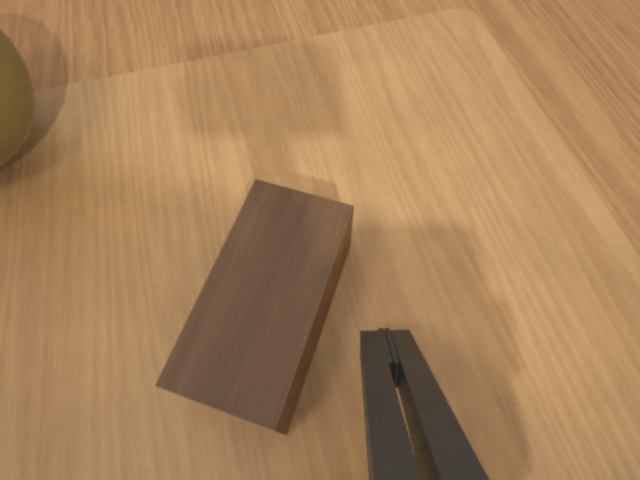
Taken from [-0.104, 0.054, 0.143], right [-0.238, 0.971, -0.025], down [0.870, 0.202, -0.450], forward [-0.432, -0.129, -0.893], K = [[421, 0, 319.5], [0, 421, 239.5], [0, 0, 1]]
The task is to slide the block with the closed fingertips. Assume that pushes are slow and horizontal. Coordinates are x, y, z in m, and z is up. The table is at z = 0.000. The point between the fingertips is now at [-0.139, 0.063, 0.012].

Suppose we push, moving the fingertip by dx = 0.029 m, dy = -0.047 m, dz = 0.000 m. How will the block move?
It slides, and turns clockwise by about 35° (seen from above).
